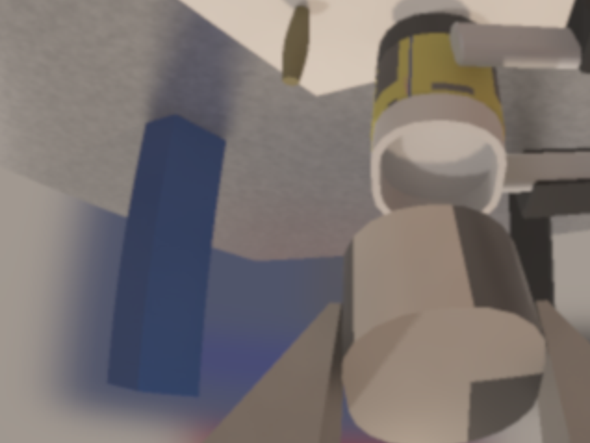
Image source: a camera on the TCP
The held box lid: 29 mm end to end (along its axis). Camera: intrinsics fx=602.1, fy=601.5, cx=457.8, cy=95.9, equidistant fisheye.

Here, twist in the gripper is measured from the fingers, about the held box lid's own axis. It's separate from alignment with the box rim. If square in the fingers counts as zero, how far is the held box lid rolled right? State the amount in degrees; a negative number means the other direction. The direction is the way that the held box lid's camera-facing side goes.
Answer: -1
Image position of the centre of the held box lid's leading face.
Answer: (430, 285)
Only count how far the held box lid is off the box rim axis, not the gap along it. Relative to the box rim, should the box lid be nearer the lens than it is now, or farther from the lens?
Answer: Nearer
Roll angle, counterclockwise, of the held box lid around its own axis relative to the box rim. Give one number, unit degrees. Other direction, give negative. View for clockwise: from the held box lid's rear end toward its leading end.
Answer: 1
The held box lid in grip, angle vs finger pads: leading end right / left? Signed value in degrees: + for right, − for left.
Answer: -5
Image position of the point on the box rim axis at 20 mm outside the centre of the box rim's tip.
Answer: (439, 245)
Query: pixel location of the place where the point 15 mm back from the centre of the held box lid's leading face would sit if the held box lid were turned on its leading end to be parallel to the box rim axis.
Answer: (431, 343)
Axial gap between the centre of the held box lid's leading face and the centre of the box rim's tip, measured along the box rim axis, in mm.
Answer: 29 mm
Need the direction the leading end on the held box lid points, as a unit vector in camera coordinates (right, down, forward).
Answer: [-0.14, -0.46, 0.88]
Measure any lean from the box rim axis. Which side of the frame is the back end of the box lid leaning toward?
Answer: Right
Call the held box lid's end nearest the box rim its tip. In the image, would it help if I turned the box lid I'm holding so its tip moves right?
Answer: Yes
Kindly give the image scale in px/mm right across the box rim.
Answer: 3.9
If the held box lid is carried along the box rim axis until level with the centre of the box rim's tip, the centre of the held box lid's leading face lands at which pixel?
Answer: (428, 188)
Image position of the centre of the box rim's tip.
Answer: (437, 180)
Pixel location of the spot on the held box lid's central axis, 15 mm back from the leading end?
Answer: (437, 334)
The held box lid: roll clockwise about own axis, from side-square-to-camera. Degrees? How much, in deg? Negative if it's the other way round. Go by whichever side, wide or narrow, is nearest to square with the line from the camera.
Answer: 5
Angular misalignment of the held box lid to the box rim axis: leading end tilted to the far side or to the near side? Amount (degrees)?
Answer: 14° to the far side
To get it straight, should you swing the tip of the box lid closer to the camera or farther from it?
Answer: closer
